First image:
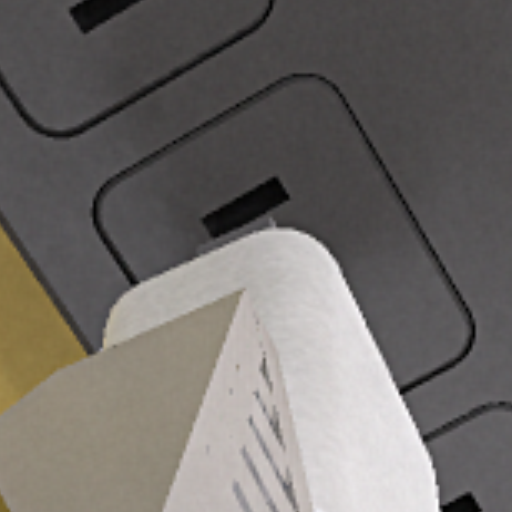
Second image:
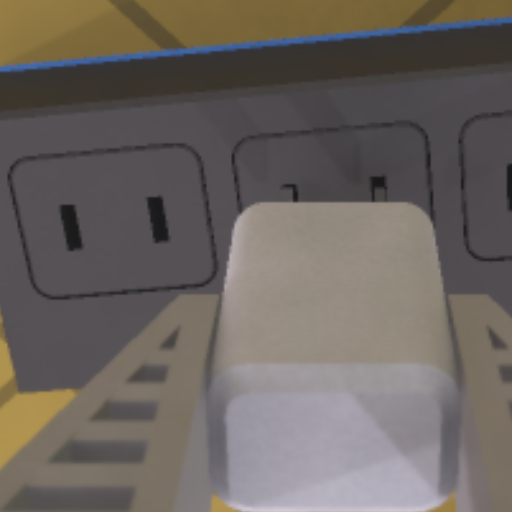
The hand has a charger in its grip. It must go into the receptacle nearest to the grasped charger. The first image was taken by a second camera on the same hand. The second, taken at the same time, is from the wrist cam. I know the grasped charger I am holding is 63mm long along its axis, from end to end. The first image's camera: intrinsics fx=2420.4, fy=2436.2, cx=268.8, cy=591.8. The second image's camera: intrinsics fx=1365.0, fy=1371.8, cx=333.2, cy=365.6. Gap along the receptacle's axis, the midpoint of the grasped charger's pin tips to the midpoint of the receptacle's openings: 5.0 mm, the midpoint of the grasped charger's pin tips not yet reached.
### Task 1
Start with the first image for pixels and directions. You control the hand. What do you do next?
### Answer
Turn the charger 5.5 deg anticlockwise, as seen from its back end. Move the charger 1.1 mm to the right and 0.8 mm nearer to the camera. Then push it straight in.
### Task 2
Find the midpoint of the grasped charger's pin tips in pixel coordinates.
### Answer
(272, 307)
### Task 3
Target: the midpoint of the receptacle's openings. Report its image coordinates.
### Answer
(286, 274)
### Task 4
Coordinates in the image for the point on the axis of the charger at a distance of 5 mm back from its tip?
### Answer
(272, 332)
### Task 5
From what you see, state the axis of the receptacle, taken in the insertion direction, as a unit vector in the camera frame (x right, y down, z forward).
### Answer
[0.00, -0.48, 0.88]
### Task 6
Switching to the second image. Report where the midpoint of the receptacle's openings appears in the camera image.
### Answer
(335, 203)
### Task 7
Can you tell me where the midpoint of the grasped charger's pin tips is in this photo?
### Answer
(333, 208)
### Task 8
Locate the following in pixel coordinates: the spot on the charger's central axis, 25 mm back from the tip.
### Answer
(333, 285)
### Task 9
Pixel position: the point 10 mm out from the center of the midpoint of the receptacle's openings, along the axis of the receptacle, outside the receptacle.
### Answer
(335, 231)
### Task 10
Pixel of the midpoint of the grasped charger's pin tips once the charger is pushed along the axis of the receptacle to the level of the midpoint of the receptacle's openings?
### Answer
(333, 194)
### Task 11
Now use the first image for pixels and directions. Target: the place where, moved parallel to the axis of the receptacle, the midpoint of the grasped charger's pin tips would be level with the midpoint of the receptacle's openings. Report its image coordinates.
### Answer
(272, 283)
